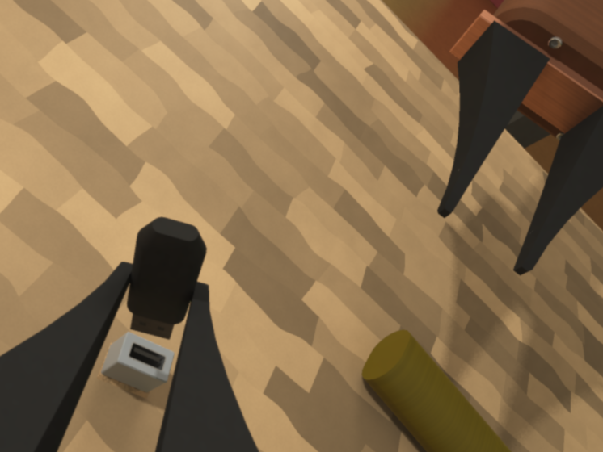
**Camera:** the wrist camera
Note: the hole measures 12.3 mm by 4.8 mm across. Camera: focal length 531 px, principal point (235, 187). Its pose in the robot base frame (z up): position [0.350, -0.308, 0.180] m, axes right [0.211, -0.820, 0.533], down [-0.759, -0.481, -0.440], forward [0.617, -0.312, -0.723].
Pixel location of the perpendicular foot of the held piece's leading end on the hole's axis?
(178, 336)
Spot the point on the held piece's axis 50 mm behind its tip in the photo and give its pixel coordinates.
(175, 229)
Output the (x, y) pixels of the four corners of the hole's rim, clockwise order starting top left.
(133, 342), (165, 357), (161, 370), (128, 356)
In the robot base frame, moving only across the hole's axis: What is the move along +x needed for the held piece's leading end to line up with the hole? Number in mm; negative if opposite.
1.1
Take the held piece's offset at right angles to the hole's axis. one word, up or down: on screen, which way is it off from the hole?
up
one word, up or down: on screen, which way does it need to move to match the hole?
down
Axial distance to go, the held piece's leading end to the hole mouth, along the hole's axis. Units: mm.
21.6 mm
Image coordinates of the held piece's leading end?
(151, 328)
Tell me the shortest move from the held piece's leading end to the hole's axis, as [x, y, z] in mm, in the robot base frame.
[1.1, -8.9, -0.1]
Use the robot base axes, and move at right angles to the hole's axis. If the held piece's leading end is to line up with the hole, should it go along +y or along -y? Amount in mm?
-y, 8.9 mm
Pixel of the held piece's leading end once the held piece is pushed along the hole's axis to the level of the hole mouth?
(122, 349)
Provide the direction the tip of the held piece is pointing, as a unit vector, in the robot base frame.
[-0.08, -0.35, -0.93]
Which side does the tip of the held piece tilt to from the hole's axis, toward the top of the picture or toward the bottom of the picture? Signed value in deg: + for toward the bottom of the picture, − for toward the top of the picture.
4.5
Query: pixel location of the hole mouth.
(147, 356)
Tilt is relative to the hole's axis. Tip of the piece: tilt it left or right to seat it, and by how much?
Left by 20.2°
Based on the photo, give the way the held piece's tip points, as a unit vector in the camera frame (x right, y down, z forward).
[-0.22, 0.64, 0.74]
